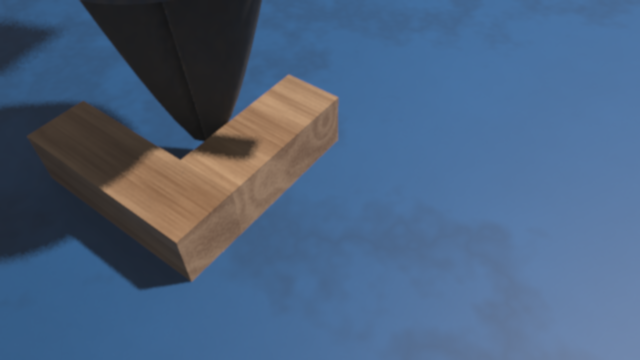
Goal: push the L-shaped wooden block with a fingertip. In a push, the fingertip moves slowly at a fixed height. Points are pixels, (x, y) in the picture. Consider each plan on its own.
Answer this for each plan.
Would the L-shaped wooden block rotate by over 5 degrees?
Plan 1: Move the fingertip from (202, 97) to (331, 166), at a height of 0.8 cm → Yes.
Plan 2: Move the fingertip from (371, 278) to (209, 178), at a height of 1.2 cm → No.
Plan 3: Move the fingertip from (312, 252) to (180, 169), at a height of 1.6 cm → Yes.
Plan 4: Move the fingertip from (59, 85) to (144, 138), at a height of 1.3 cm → No.
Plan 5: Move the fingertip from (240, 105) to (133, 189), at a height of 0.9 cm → Yes.
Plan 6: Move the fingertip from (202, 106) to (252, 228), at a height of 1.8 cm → Yes.
